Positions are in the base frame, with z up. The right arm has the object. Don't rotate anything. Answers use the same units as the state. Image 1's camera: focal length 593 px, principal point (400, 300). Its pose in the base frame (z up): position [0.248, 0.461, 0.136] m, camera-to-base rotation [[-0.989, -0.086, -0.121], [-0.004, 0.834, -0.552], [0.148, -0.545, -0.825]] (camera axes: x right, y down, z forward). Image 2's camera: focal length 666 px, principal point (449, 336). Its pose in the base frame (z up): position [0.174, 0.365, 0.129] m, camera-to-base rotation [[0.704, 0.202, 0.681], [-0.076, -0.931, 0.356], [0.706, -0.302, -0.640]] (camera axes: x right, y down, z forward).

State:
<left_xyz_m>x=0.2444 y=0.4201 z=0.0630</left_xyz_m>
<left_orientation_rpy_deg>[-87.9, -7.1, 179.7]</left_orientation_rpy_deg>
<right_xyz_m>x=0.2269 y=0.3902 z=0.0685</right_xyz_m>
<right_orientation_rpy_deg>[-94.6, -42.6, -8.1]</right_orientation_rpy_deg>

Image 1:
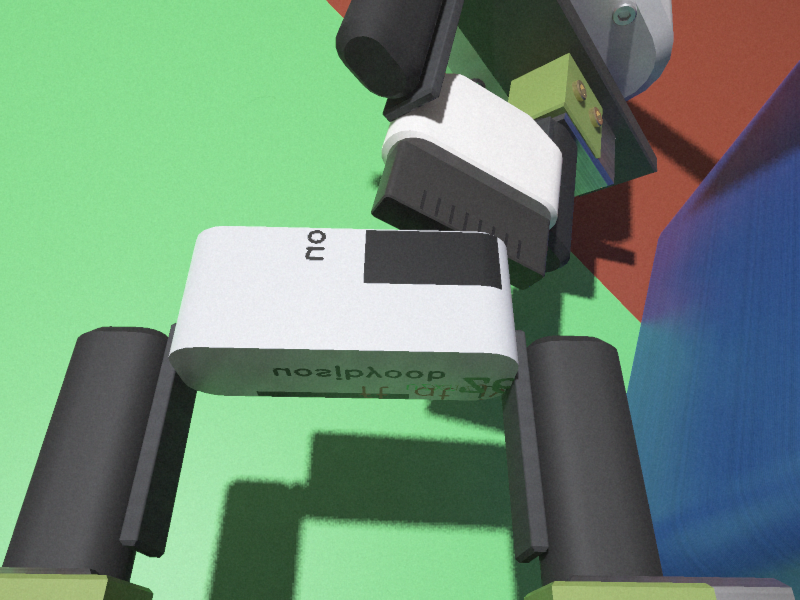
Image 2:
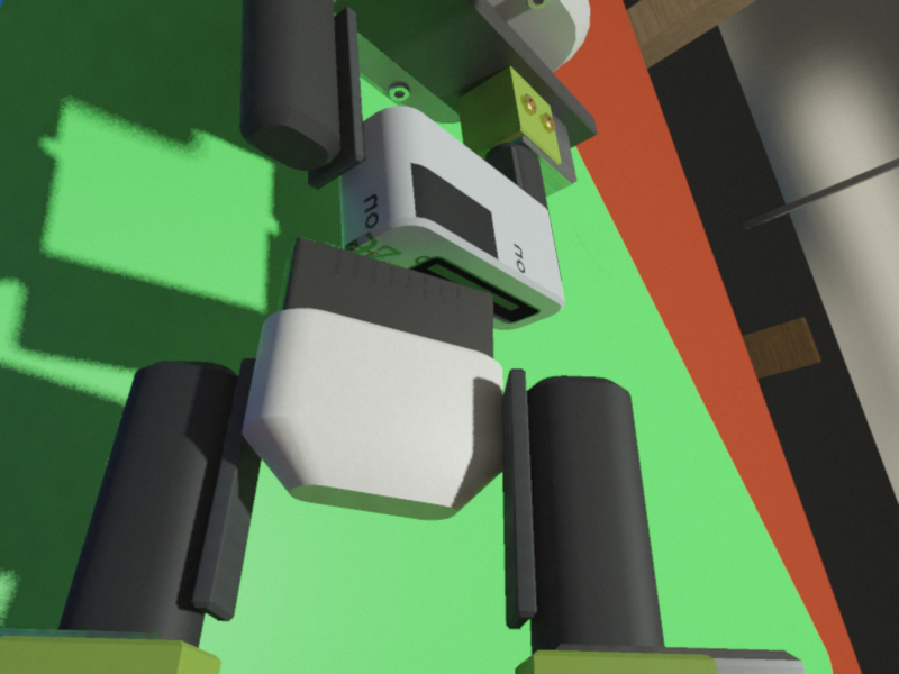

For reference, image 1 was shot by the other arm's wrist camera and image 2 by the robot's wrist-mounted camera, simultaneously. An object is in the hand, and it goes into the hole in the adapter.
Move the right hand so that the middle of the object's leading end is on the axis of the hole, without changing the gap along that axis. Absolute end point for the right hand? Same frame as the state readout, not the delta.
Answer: x=0.2460 y=0.3901 z=0.0671
